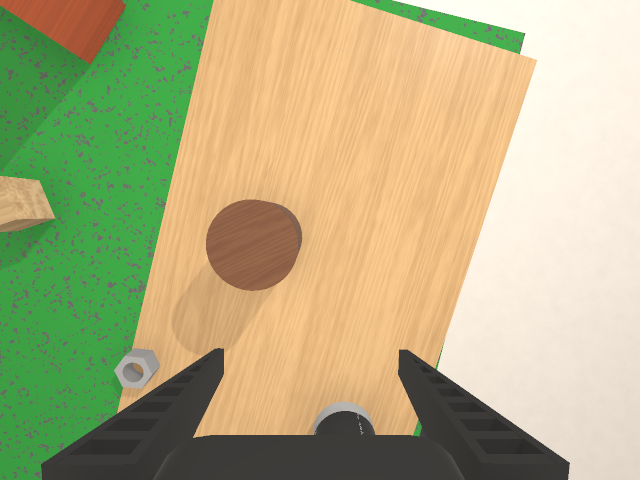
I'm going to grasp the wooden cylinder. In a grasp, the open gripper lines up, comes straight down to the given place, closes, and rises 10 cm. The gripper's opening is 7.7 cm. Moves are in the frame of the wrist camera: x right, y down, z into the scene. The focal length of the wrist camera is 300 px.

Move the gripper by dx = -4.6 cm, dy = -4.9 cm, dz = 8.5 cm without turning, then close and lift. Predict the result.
The fingers miss it, and close on air.

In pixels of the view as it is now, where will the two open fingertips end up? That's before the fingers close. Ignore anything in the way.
[198, 245] and [305, 246]
